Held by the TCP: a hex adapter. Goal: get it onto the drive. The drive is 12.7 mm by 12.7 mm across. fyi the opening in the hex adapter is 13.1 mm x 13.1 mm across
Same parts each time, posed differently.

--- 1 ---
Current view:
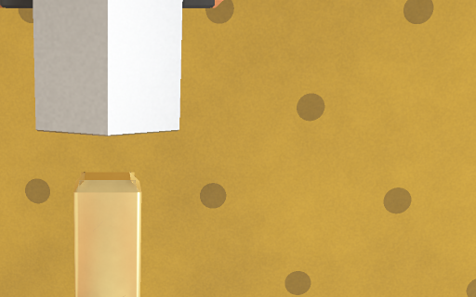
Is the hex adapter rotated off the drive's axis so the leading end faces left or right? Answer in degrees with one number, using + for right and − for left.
0.0

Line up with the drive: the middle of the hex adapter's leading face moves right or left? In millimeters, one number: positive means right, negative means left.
0

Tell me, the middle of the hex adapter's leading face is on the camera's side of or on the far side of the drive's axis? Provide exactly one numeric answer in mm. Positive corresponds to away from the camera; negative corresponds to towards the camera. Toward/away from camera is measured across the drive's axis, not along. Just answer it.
0

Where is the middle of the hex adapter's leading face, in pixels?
[107, 126]

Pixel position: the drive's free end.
[107, 176]

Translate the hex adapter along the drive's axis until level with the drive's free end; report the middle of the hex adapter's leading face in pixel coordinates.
[107, 176]

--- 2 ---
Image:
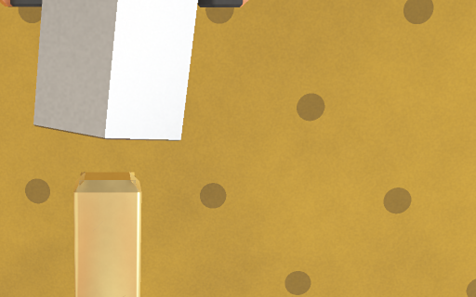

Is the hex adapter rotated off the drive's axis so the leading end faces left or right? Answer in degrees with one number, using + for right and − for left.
-5.5

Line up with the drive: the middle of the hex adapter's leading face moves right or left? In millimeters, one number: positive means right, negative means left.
0

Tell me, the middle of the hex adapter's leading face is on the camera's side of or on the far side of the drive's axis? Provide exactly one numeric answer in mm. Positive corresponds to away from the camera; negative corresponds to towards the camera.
-5

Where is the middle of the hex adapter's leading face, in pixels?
[108, 128]

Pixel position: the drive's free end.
[107, 176]

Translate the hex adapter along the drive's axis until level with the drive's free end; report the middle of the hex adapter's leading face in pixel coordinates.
[108, 180]

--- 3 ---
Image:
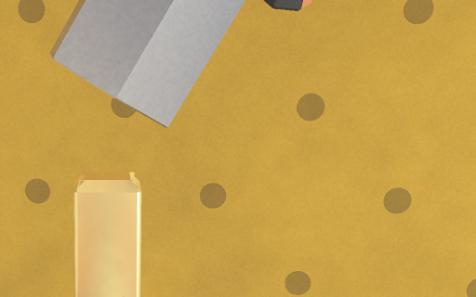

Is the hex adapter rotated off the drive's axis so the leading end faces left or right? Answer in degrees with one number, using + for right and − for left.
-30.9

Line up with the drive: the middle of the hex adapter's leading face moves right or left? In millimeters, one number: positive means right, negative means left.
0

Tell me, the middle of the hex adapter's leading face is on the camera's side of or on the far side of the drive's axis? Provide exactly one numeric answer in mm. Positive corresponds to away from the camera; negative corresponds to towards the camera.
12

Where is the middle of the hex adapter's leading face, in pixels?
[106, 90]

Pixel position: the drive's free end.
[107, 176]

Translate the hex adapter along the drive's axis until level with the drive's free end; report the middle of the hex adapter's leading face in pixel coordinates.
[106, 165]

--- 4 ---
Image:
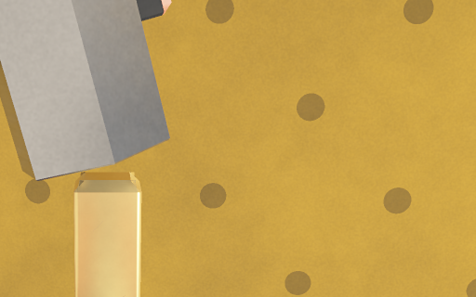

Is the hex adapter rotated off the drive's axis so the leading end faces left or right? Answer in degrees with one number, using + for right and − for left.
15.1

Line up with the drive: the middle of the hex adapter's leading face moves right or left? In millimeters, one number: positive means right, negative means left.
2

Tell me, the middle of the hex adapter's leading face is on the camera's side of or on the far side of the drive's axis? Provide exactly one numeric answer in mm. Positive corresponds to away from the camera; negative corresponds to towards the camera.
-2

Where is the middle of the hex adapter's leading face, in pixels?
[94, 156]

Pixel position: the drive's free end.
[107, 176]

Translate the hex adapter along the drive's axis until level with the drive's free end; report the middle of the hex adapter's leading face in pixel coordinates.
[94, 178]

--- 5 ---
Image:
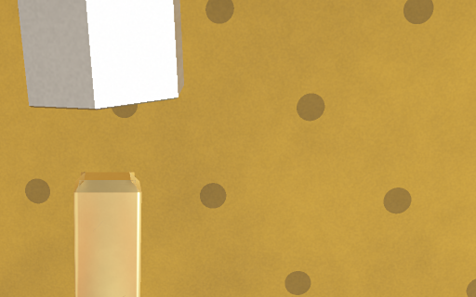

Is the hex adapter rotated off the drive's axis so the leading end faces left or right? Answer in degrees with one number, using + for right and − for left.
4.6

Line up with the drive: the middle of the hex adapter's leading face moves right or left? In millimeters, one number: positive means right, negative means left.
0

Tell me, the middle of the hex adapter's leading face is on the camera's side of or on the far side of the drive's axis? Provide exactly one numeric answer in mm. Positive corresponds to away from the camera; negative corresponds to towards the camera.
-7

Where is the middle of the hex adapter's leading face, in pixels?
[109, 96]

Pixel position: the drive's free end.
[107, 176]

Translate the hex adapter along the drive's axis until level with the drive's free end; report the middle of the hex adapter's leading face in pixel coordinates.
[109, 182]

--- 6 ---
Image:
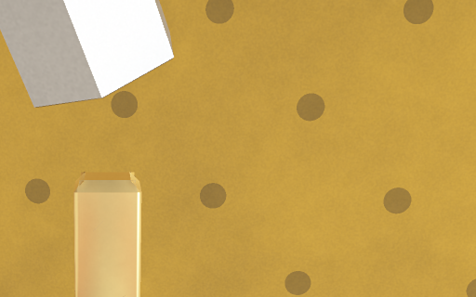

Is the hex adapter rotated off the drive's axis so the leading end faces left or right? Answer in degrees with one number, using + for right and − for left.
20.6

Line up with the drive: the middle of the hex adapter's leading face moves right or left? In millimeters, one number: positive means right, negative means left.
1

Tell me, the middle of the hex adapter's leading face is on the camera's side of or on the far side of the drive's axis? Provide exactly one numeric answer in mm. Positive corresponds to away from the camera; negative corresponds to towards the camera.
-4

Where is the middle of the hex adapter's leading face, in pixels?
[104, 70]

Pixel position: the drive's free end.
[107, 176]

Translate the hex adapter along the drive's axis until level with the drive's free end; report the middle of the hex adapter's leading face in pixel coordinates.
[104, 179]

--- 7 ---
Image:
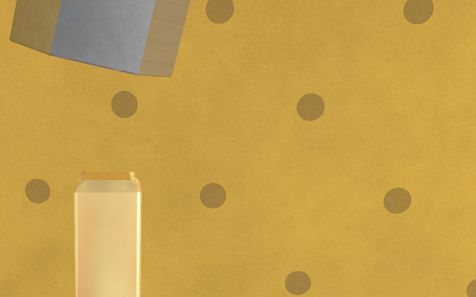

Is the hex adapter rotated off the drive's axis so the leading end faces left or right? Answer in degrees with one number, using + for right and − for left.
-12.7

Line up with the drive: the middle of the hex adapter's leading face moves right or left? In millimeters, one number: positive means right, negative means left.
3

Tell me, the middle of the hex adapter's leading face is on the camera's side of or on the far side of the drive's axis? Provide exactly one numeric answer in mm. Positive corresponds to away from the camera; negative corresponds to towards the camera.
-4

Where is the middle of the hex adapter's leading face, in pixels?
[91, 59]

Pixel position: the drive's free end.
[107, 176]

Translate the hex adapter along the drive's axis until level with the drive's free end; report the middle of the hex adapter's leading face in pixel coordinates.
[91, 180]

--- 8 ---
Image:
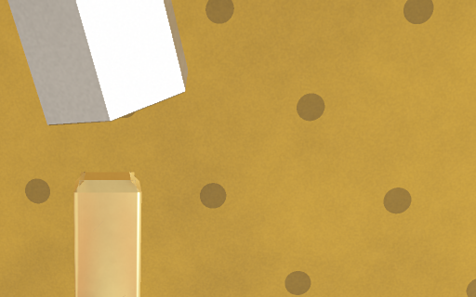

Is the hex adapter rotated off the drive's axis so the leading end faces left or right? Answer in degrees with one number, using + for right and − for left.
15.7

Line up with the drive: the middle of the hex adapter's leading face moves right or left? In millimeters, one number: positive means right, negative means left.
-2

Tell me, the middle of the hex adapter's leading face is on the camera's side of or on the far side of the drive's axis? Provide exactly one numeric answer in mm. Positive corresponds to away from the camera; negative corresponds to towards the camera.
1

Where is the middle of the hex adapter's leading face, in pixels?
[119, 98]

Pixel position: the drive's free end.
[107, 176]

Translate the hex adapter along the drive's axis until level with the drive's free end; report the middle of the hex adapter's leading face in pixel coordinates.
[119, 175]
